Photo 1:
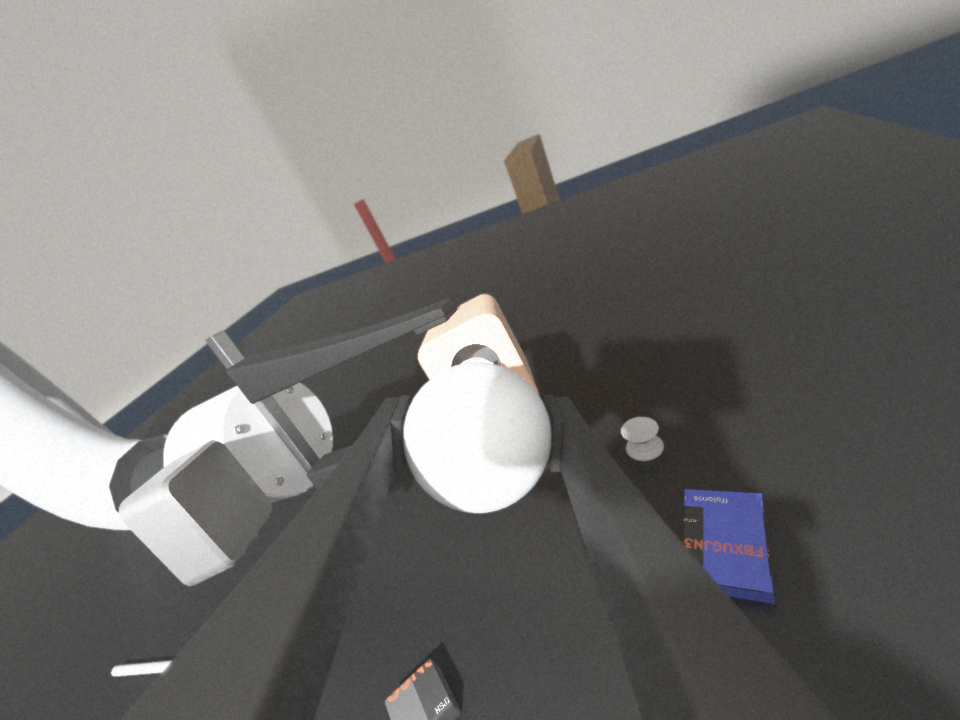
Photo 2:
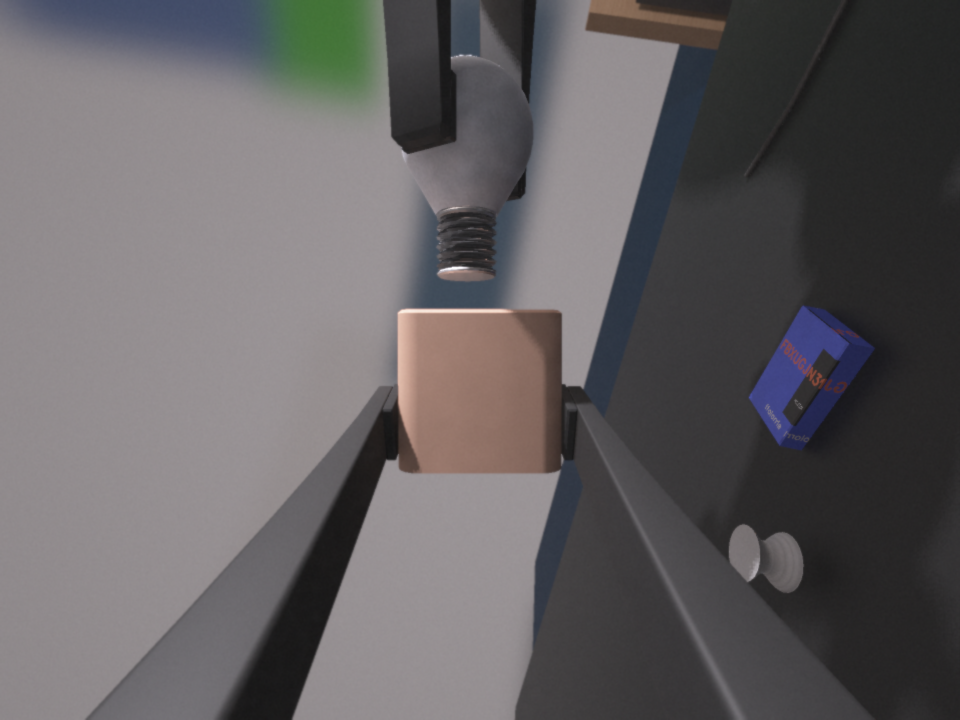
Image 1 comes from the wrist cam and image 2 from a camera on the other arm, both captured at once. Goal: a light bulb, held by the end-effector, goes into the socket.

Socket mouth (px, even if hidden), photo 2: [464, 314]
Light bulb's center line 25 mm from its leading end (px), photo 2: [466, 186]

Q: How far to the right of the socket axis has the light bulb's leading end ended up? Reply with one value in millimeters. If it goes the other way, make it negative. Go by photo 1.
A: 0.4
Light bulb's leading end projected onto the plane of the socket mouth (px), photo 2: [466, 314]
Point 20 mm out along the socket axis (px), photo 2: [464, 242]
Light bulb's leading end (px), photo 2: [466, 277]

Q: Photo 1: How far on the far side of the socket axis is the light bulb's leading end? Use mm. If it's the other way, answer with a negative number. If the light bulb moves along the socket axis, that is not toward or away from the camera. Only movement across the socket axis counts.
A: 0.5
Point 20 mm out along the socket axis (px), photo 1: [476, 389]
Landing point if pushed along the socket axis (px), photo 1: [477, 369]
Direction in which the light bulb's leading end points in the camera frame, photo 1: [-0.01, -0.32, 0.95]
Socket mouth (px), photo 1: [476, 368]

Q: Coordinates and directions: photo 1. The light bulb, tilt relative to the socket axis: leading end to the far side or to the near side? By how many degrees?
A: 0.0°
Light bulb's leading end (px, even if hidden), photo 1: [477, 379]
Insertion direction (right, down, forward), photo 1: [-0.01, -0.32, 0.95]
